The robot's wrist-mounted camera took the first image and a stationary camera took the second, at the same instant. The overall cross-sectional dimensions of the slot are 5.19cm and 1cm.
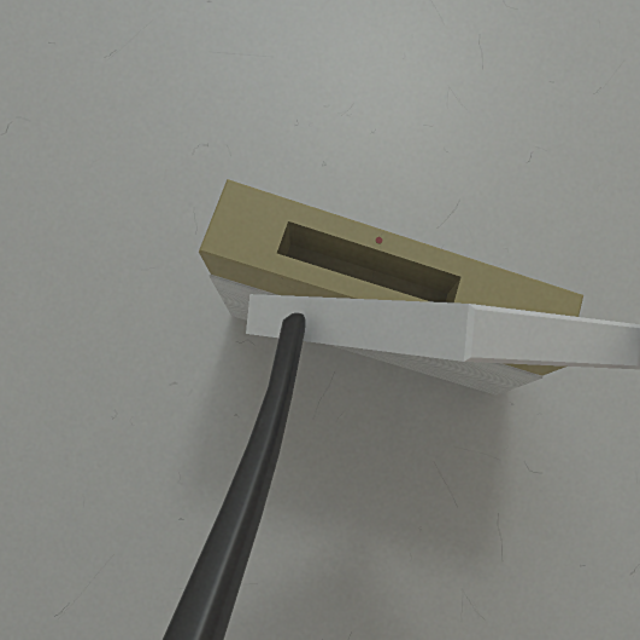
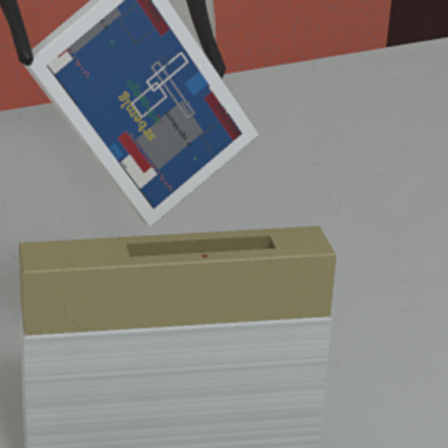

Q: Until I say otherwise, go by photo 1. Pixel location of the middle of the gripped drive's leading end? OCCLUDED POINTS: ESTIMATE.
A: (338, 321)

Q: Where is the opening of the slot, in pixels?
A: (371, 265)

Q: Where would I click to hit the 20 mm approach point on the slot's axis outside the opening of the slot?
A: (376, 245)

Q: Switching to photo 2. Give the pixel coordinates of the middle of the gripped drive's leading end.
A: (200, 179)

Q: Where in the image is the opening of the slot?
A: (200, 246)

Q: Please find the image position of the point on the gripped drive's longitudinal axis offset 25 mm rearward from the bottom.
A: (162, 126)

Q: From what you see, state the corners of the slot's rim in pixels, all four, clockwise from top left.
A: (125, 243), (269, 235), (276, 248), (129, 256)

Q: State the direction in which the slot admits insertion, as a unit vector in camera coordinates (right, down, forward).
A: [0.01, 0.86, 0.51]

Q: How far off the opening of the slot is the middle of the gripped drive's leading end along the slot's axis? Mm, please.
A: 15.9 mm

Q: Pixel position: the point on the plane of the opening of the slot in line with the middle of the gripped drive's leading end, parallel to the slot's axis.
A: (198, 219)

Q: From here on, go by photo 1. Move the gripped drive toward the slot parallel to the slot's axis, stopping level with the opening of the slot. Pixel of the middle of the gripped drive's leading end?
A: (337, 332)

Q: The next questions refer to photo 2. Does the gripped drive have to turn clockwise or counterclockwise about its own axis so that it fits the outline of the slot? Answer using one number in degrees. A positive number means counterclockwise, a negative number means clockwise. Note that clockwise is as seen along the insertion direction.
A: -16

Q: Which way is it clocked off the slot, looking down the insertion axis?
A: Counterclockwise

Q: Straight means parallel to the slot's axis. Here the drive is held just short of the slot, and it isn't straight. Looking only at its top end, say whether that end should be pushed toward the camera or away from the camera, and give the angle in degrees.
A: Away from the camera, 5°

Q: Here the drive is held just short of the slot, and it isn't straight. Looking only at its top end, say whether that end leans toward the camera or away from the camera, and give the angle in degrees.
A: Toward the camera, 5°

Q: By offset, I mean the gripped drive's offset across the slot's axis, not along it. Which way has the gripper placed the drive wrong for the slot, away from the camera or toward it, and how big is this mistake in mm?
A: Away from the camera, 21.5 mm.

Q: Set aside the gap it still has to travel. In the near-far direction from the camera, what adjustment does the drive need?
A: Move it nearer the camera.

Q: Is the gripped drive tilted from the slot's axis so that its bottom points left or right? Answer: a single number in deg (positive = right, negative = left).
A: 34

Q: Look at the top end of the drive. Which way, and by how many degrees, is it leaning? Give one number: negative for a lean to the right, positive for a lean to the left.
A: +34°

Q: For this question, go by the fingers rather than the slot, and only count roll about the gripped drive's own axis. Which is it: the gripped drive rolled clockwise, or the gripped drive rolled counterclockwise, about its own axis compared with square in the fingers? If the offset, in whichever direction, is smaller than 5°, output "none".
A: clockwise

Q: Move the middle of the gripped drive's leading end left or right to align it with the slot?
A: right
